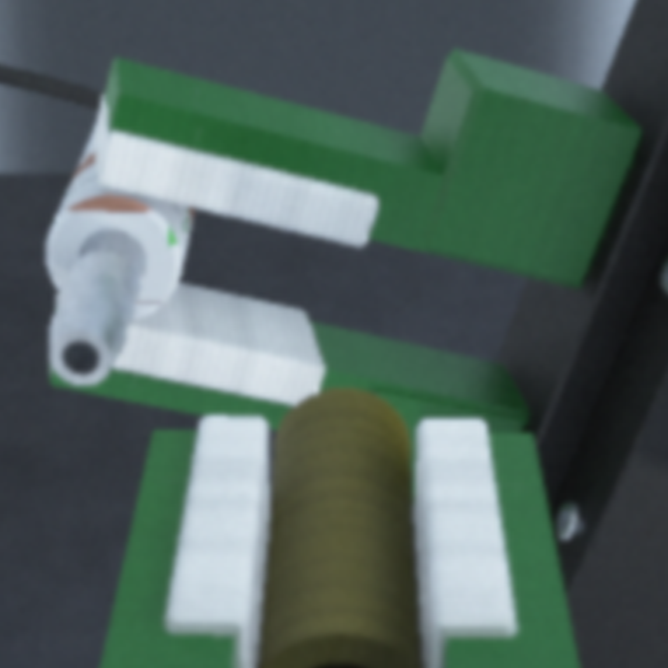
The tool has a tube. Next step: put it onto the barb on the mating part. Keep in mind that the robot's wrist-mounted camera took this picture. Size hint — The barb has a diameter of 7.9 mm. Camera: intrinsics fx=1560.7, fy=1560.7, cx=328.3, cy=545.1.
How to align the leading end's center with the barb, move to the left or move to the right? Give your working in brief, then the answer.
Leading end at (342,447), barb at (81,357)
Gap along the axis ≈ 3.6 mm
Pushed straight on, it lands at (342,430)
Its miss has a component of 270.0 px to the right
Scale that way ≈ 9.84 px/mm
Offset = 270.0 / 9.84 = 27.4 mm
Answer: Left
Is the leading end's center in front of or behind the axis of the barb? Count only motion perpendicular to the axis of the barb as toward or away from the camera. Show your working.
Leading end at (342,447), barb at (81,357)
Gap along the axis ≈ 3.6 mm
Pushed straight on, it lands at (342,430)
Its miss has a component of 27.2 px away from the viewer
Scale that way ≈ 8.71 px/mm
Offset = 27.2 / 8.71 = 3.1 mm
Answer: Behind
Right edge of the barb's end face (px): (111,363)
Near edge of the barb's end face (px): (84,330)
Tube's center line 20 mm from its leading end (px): (341,554)
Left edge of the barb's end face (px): (50,352)
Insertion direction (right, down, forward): [0.01, -0.54, 0.84]
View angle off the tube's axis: 29°
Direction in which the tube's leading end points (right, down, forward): [0.01, -0.54, 0.84]
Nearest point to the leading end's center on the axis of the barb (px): (75,373)
